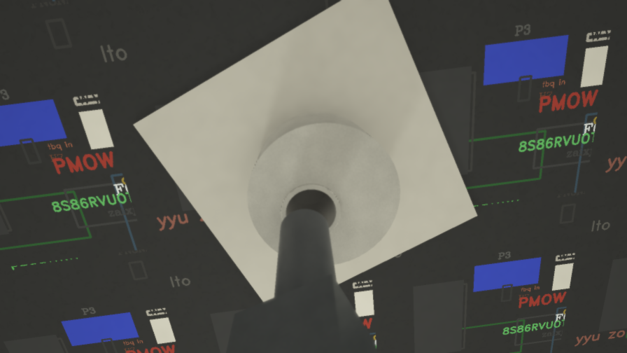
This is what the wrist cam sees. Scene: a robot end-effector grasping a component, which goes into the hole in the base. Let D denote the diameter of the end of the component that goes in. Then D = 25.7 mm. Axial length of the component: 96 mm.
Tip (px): [304, 229]
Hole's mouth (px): [311, 213]
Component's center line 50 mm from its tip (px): [306, 305]
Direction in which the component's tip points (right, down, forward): [-0.03, -0.43, 0.90]
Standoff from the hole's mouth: 12 mm
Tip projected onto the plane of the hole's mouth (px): [303, 219]
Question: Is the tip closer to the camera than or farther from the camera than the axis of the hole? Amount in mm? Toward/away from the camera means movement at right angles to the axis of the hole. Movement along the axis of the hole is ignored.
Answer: Farther, 4 mm
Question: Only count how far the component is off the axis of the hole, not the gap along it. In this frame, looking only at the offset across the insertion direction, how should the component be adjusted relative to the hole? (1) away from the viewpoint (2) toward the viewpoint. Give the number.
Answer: 2
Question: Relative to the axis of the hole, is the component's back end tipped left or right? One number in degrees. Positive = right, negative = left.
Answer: -2
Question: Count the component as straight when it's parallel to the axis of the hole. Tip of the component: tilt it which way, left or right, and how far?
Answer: 2° to the left
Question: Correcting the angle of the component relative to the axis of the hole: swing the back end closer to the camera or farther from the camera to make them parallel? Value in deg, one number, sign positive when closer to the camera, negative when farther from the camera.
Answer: 8
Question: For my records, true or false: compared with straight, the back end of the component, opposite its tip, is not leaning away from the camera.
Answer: False
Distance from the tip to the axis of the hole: 6 mm
